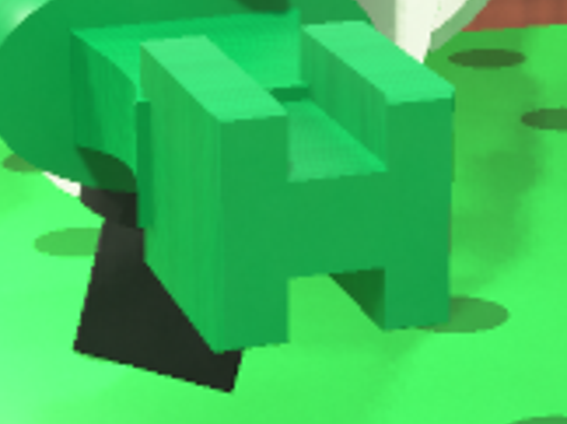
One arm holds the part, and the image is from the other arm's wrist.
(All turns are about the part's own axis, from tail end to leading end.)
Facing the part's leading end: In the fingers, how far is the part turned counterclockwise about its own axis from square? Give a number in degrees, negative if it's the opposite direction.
14.6
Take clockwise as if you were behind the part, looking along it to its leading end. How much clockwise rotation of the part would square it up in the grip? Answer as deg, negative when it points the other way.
-14.6
